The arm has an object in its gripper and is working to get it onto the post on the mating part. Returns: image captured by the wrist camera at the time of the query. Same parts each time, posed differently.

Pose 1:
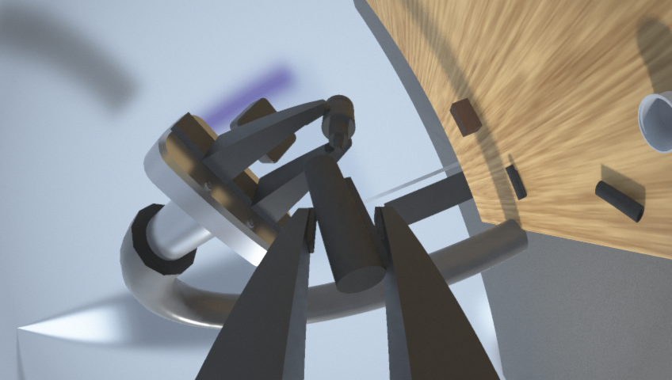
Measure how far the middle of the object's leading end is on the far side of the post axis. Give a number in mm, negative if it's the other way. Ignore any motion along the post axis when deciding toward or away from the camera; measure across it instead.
+4.0
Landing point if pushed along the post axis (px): (322, 157)

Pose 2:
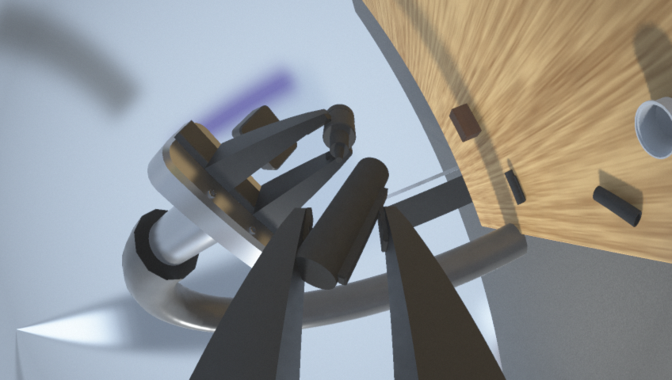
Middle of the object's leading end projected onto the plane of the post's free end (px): (370, 159)

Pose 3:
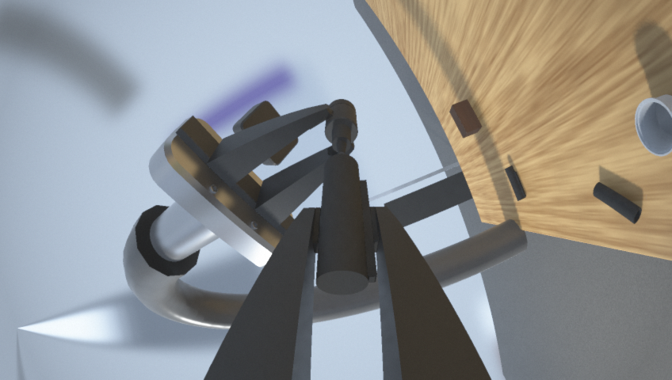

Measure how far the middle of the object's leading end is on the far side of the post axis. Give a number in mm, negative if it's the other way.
+0.3
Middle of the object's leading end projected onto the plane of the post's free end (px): (341, 155)

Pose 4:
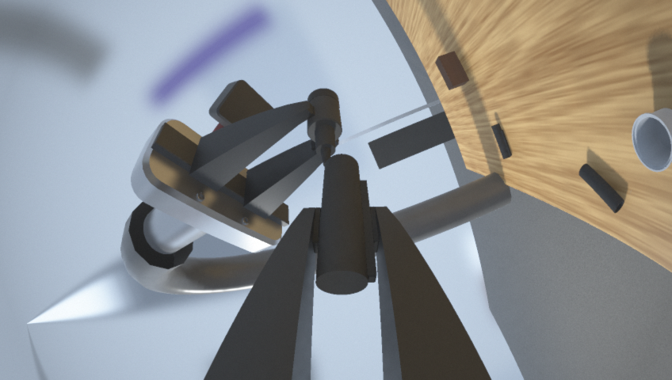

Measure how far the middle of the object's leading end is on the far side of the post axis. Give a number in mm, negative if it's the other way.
-2.0
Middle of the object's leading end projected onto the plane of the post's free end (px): (340, 160)

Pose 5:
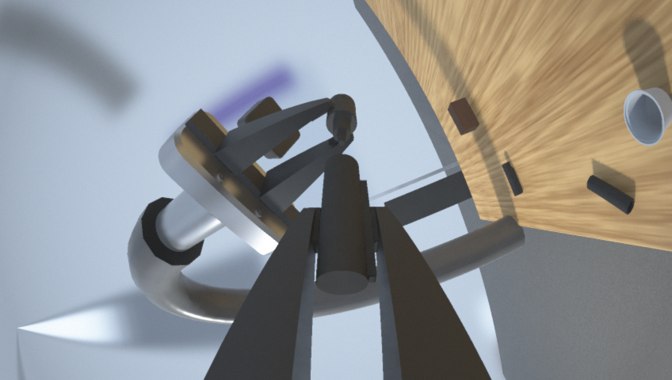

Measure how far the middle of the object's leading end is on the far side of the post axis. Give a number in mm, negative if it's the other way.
0.0
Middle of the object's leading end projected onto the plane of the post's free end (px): (341, 143)

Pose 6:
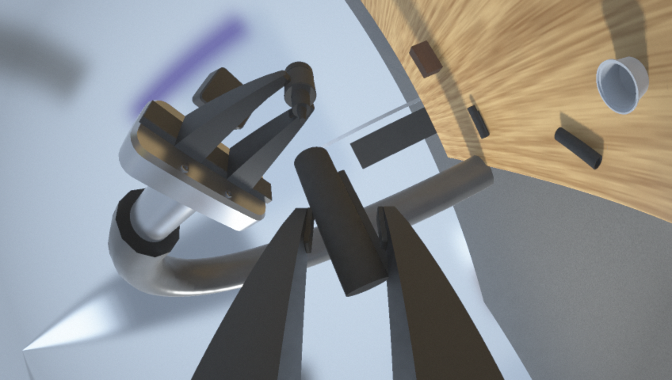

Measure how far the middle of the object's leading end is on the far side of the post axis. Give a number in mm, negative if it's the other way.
-0.6
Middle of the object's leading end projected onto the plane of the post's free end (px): (306, 119)

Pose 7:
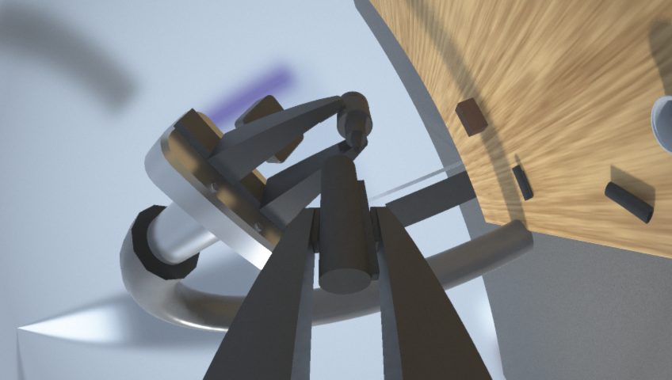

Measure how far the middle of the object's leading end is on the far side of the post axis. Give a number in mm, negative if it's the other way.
+7.9
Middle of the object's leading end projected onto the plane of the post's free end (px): (338, 166)
